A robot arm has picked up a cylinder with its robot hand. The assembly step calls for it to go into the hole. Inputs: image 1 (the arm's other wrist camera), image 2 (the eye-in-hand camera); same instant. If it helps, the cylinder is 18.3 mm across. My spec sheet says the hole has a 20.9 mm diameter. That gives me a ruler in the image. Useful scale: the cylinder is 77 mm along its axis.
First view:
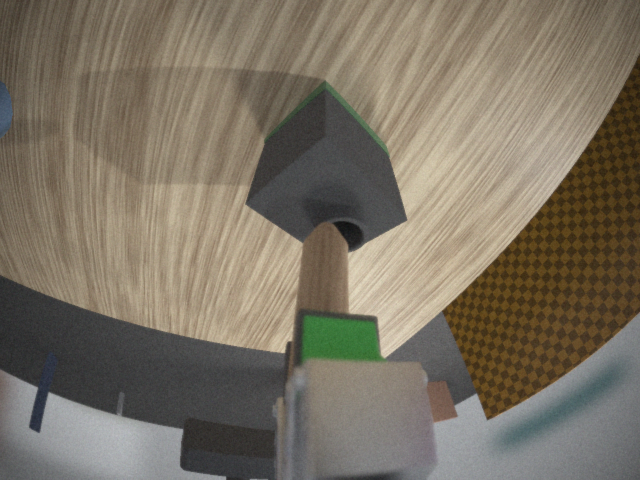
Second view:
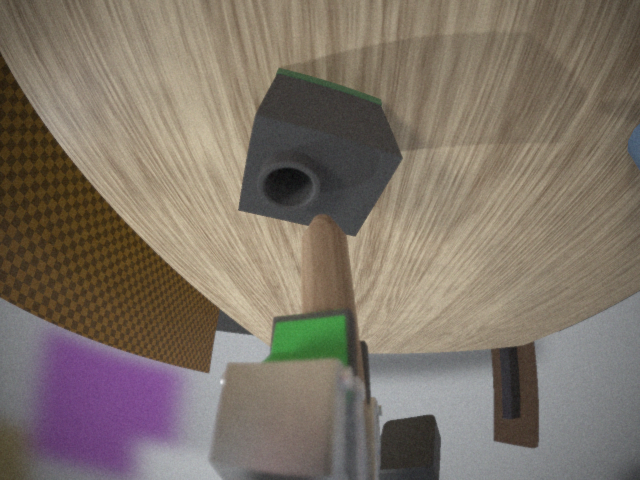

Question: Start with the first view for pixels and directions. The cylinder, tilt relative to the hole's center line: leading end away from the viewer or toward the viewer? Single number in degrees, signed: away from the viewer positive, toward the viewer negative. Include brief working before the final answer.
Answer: If it were straight, the cylinder would be seen about 47° from end-on
It's seen about 44° from end-on
Its tail end leans 47 - 44 = 3° toward the viewer, so its leading end points away from the viewer
Final answer: 3

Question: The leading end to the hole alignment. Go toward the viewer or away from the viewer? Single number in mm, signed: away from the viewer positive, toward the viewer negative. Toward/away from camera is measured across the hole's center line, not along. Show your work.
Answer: The first view: leading end at (326, 229), hole at (341, 237)
The second view: leading end at (322, 220), hole at (288, 188)
Let g be the gap along the axis, d the offset away from the first view's camera, and s the offset to the right in the first view
s ≈ -6.9 mm
In the first view it looks -3.7 mm out along the axis: 0.75 g + 0.66 d + 0.02 s = -3.7
In the second view it looks 11.2 mm out along the axis: 0.63 g - 0.57 d + 0.53 s = 11.2
Solving: g = 9.2 mm, d = -15.9 mm
Final answer: 15.9

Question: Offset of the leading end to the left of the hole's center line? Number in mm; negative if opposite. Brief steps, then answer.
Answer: Leading end at (326, 229), hole at (341, 237)
Gap along the axis ≈ 9.3 mm
Pushed straight in, it lands at (326, 214)
Its miss has a component of 14.6 px to the left
Scale that way ≈ 2.11 px/mm
Offset = 14.6 / 2.11 = 6.9 mm
Final answer: 6.9
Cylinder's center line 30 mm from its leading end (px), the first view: (323, 286)
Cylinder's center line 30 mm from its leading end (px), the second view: (326, 282)
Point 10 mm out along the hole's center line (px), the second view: (286, 204)
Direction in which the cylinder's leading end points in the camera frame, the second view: [-0.06, -0.78, 0.62]
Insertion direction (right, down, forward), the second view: [0.00, -0.77, 0.64]
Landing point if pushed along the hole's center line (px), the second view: (322, 206)

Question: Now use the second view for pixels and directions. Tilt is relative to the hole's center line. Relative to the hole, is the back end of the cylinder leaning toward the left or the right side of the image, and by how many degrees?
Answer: Toward the right side, 3 degrees

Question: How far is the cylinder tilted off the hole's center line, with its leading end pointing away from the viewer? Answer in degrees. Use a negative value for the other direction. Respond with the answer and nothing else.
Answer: -1

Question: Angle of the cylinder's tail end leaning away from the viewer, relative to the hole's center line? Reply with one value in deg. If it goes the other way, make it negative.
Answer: 1
